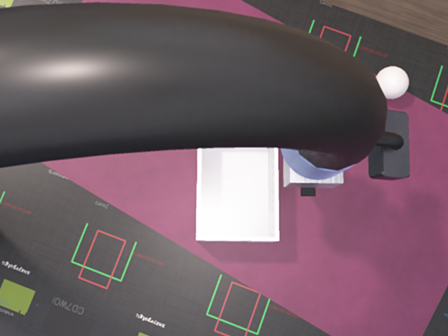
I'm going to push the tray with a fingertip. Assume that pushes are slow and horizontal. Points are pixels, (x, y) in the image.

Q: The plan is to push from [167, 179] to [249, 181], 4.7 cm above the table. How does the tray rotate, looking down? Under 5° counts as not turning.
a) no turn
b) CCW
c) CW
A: a
